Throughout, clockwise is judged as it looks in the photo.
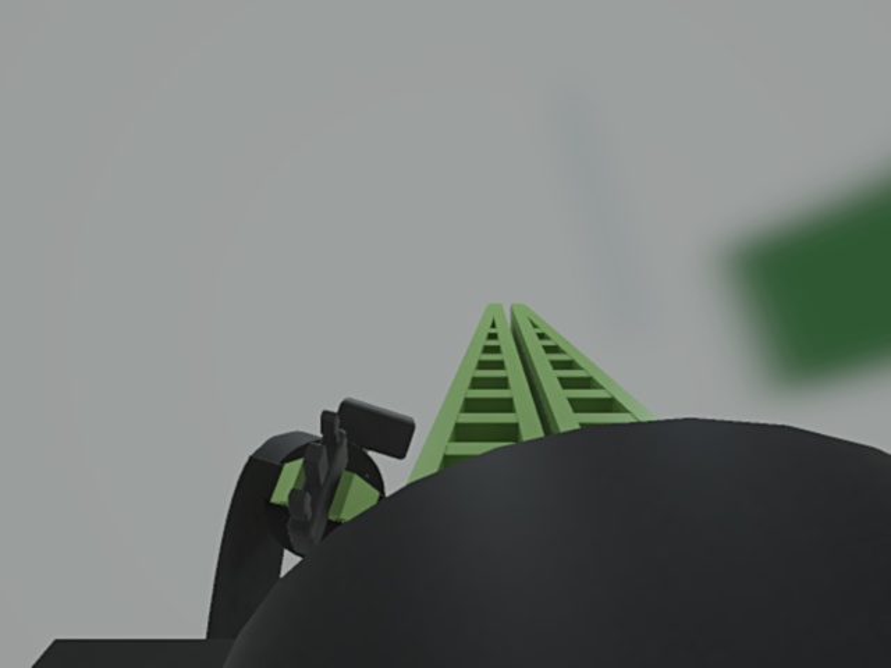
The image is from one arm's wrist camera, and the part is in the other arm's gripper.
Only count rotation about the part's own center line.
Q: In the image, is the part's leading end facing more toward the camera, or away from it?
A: toward
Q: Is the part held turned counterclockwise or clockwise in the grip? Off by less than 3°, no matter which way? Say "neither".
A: neither
